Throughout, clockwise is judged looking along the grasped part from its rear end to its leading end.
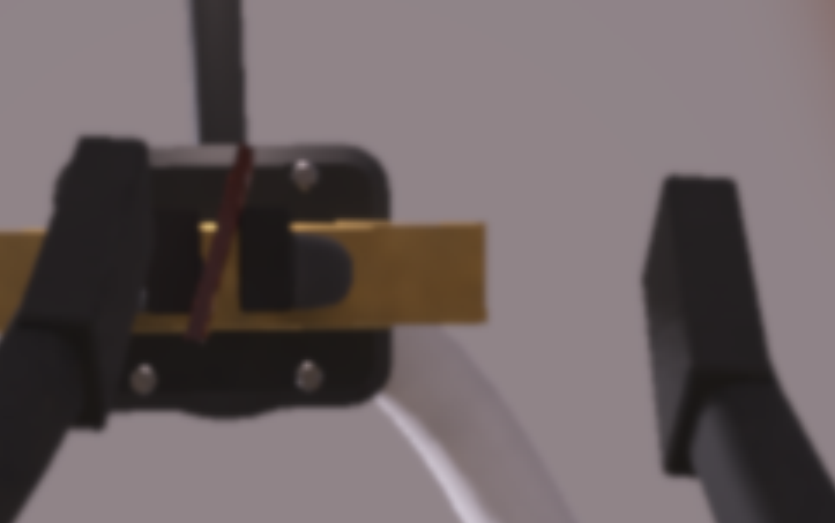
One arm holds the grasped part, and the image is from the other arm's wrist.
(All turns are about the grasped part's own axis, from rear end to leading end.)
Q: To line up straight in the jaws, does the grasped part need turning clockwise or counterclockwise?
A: Clockwise
